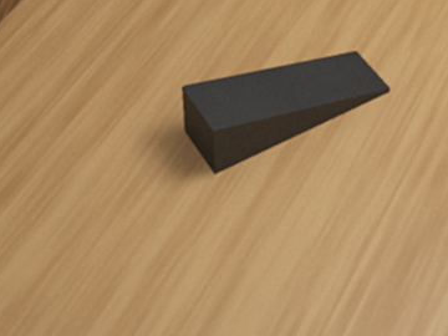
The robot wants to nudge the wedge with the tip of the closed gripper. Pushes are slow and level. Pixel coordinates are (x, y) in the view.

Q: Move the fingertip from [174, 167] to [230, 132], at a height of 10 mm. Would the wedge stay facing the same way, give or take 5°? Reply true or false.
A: true
